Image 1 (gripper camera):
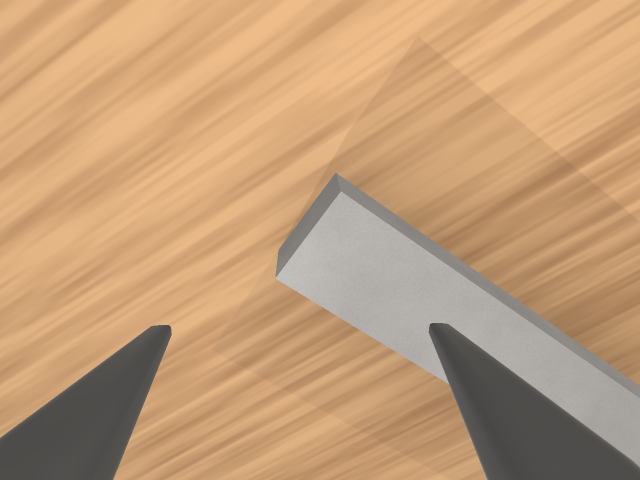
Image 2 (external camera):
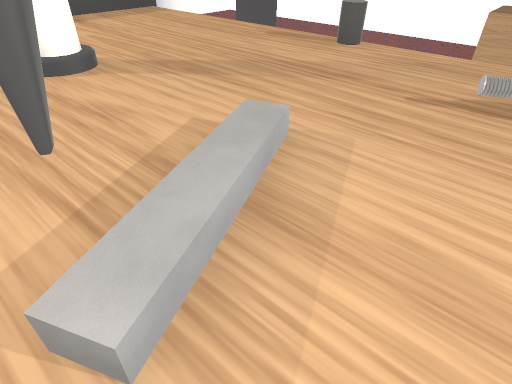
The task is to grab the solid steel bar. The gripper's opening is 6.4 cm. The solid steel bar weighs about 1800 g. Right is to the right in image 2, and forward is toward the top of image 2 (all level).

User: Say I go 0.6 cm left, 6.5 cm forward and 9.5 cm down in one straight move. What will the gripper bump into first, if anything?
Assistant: The solid steel bar
